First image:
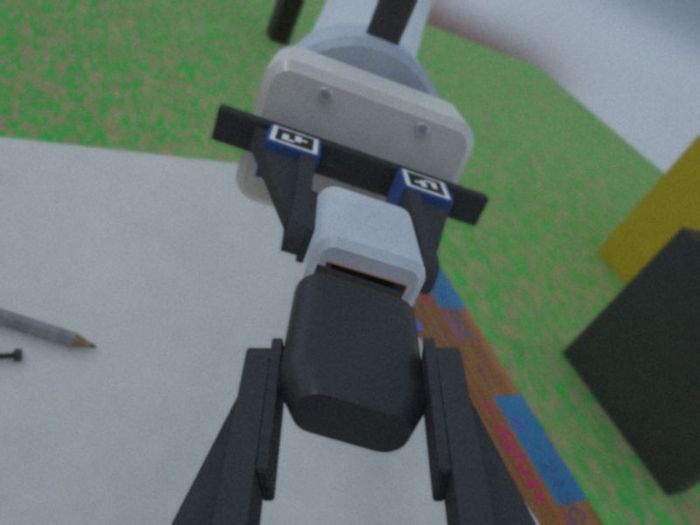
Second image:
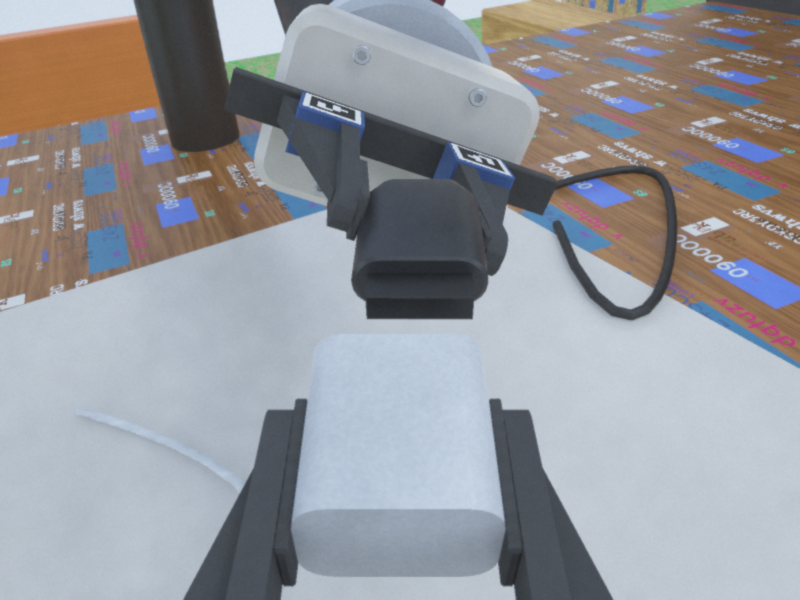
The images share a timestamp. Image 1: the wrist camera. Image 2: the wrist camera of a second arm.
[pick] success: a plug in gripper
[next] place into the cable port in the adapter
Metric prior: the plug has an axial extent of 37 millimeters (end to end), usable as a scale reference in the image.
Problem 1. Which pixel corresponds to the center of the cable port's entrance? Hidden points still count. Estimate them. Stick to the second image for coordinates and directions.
(399, 363)
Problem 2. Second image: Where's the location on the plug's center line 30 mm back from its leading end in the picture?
(419, 213)
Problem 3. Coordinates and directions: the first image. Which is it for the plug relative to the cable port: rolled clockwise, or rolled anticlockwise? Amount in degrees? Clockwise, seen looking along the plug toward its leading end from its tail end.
clockwise, 1 deg
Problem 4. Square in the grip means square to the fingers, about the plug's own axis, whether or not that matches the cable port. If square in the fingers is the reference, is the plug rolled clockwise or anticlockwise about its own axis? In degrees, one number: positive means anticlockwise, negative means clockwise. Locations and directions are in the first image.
-21
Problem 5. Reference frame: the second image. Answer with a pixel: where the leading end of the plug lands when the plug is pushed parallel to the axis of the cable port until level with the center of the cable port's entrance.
(420, 347)
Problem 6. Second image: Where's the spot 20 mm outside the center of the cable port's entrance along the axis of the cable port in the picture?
(399, 282)
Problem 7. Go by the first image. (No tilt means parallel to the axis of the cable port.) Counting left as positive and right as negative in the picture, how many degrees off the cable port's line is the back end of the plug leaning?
2°
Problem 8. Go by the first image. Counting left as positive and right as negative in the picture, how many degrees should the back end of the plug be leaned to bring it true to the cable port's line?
-2°
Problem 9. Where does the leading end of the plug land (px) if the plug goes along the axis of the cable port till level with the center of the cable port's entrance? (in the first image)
(354, 265)
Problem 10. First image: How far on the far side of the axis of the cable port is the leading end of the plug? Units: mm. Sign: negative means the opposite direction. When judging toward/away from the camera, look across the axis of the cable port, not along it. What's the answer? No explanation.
-4.8
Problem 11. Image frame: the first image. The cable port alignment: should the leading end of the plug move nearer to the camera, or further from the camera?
further
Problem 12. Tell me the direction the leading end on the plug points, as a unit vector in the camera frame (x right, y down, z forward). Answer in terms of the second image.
[-0.03, 0.63, -0.77]
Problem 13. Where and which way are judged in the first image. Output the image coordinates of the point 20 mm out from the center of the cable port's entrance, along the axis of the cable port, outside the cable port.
(366, 338)
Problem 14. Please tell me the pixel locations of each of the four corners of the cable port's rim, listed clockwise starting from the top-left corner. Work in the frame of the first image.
(326, 261), (407, 286), (397, 306), (318, 283)
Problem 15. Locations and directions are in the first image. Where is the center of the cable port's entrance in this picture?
(362, 284)
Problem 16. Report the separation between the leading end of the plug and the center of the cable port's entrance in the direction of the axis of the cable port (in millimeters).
8.9 mm
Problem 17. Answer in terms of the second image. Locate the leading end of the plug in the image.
(419, 308)
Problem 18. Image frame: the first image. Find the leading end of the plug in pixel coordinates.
(355, 287)
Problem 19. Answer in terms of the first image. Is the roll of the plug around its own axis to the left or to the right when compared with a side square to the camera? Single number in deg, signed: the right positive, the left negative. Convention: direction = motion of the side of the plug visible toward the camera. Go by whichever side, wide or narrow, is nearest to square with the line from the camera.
+20
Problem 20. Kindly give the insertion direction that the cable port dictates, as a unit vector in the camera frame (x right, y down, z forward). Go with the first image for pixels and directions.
[-0.02, -0.48, 0.88]
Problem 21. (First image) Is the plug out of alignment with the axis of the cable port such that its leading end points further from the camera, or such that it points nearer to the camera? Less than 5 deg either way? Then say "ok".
ok
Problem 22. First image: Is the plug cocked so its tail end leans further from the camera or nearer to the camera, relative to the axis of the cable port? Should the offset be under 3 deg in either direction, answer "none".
none
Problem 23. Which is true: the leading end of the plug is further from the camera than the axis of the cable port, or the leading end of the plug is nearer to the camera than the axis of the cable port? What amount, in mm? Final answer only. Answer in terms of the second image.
nearer, 3.7 mm
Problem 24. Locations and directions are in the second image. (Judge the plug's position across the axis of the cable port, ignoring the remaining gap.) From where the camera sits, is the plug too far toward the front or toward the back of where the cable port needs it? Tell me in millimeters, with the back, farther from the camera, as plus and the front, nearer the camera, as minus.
-3.7 mm
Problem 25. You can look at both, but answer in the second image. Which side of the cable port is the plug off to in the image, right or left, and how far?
Right, 3.5 mm
